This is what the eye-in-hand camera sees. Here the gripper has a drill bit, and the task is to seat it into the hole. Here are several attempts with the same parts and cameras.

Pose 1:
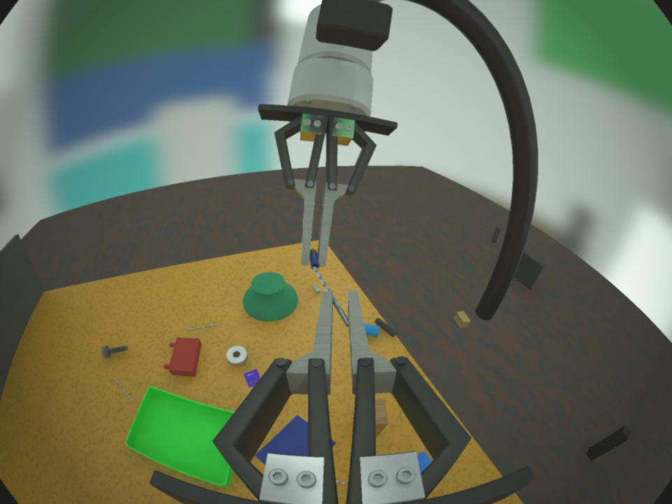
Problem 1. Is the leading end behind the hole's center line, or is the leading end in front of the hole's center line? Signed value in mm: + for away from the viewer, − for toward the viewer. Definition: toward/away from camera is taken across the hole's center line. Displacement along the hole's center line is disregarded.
-0.1
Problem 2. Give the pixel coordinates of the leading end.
(315,267)
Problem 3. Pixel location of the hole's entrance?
(315,266)

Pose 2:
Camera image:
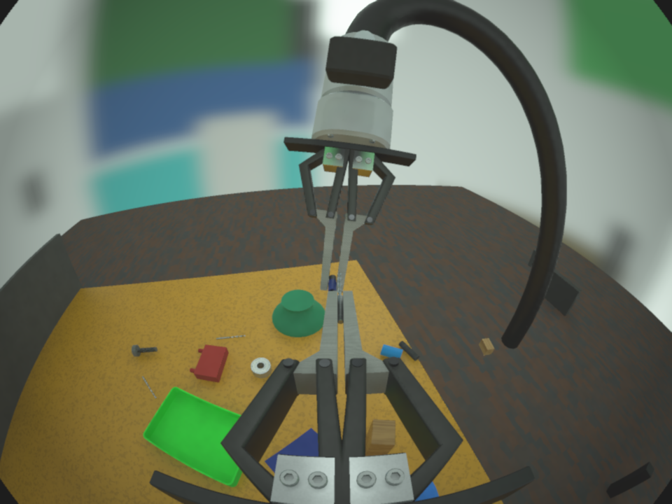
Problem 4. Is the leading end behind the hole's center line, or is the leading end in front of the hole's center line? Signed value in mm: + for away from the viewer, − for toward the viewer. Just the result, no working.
-18.4
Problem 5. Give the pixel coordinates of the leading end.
(339,273)
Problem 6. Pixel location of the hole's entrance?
(332,291)

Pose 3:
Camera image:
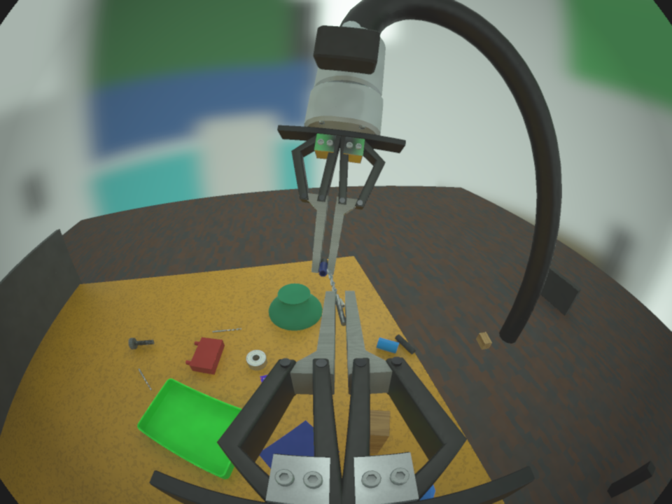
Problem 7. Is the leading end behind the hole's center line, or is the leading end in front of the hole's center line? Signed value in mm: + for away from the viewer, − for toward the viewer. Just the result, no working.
-9.5
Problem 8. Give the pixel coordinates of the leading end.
(329,269)
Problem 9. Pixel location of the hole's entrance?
(322,273)

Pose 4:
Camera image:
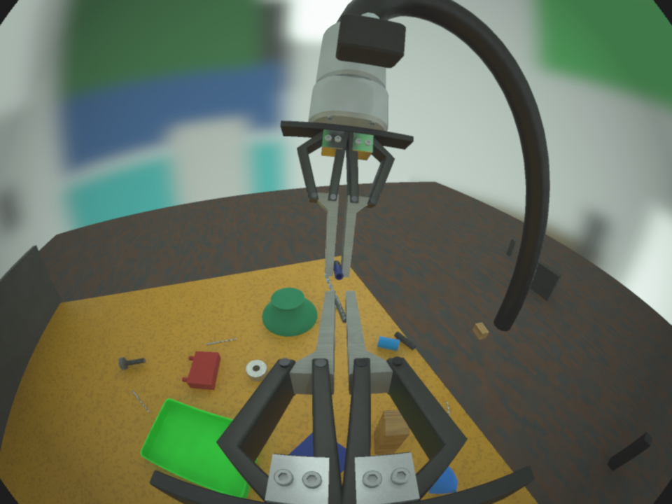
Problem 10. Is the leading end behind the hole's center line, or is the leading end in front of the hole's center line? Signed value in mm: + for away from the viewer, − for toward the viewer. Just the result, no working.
-4.0
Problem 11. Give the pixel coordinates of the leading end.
(326,274)
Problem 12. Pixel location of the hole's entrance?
(339,276)

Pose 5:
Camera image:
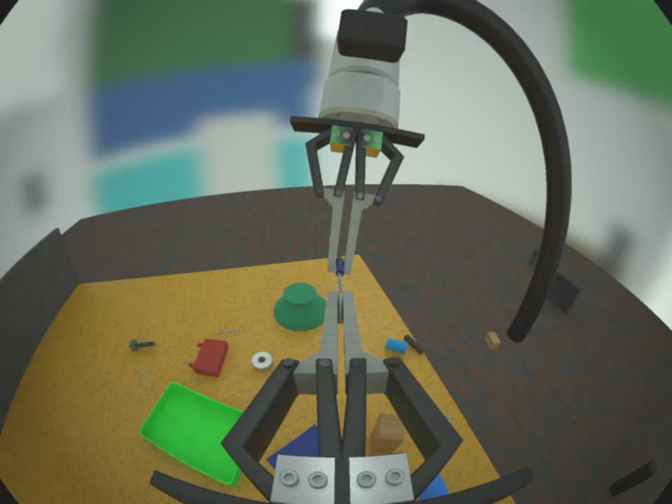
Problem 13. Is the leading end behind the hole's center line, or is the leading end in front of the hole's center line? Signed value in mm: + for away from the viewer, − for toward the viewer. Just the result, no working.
0.0
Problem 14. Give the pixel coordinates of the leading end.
(339,273)
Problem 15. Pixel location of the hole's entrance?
(339,273)

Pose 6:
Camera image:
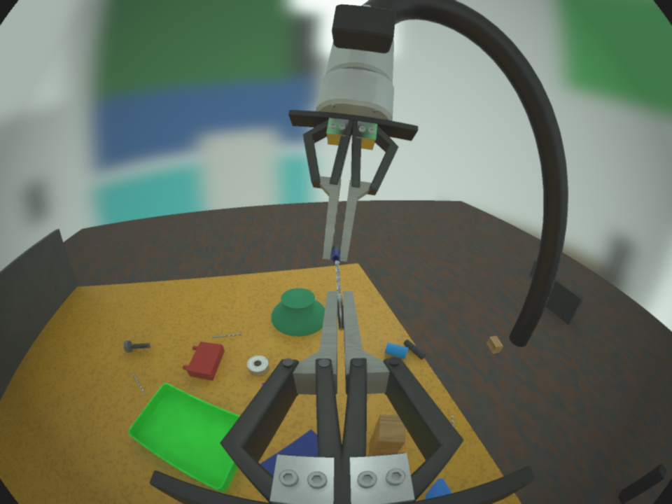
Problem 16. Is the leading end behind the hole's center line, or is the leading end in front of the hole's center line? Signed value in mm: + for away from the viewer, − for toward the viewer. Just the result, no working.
1.0
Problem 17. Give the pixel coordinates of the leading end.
(337,261)
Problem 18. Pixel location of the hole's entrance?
(335,258)

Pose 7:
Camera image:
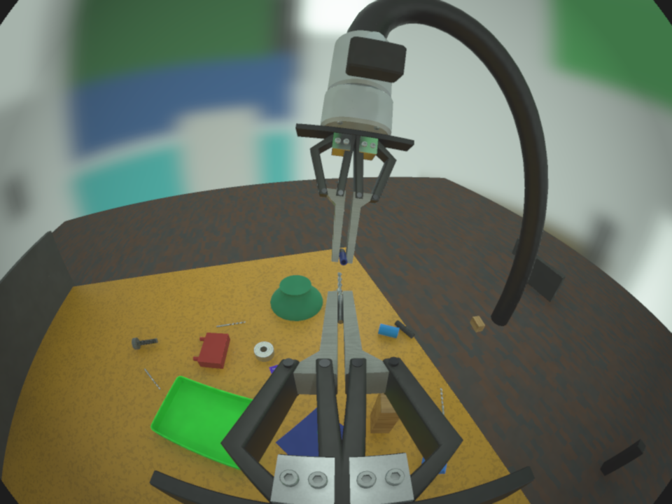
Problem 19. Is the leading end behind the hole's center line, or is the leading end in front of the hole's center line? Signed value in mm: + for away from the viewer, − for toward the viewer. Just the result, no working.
-6.6
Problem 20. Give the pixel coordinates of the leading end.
(339,273)
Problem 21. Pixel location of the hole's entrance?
(343,262)

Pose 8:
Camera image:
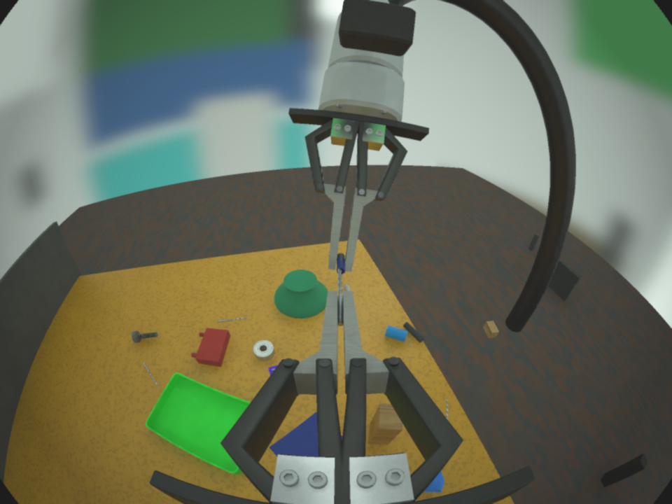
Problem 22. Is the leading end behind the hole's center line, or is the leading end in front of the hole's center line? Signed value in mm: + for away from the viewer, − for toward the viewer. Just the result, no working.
-1.0
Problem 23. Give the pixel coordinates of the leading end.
(340,269)
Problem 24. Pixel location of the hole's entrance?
(341,270)
